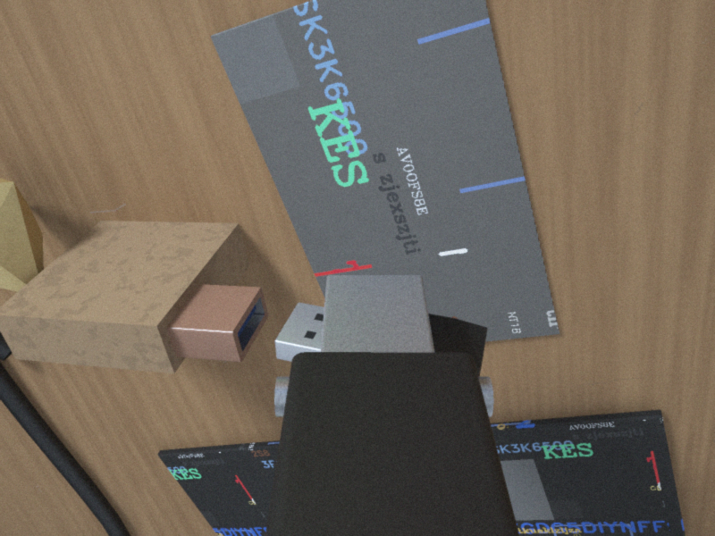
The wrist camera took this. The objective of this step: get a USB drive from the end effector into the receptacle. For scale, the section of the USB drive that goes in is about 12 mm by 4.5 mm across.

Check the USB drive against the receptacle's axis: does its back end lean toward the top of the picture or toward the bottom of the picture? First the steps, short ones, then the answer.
Tip at (287, 329)
30 mm back along its center line: (444, 360)
If it were straight, that would be at (445, 340)
The difference has a component of 20.8 px toward the bottom of the picture
At about 5.66 px/mm, that's 20.8 / 5.66 = 3.7 mm
Its back end leans asin(3.7 / 30) = 7° that way, so its tip points toward the top of the picture
Answer: Down
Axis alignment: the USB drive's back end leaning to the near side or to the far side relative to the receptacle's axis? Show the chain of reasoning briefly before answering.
If it were straight, the USB drive would be seen about 69° from end-on
It's seen about 71° from end-on
Its back end leans 71 - 69 = 2° to the far side, so its tip points to the near side
Answer: Far side
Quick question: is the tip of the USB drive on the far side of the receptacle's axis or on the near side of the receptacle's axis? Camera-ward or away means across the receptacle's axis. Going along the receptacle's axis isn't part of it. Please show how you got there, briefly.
Tip at (287, 329), receptacle at (251, 323)
Gap along the axis ≈ 10.5 mm
Pushed straight in, it lands at (237, 326)
Its miss has a component of 14.2 px to the near side
Scale that way ≈ 2.18 px/mm
Offset = 14.2 / 2.18 = 6.5 mm
Answer: Near side
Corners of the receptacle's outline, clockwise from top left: (260, 296), (264, 314), (242, 352), (237, 333)
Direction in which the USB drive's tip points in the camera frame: [-0.96, -0.16, 0.23]
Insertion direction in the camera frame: [-0.96, -0.04, 0.26]
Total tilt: 7°
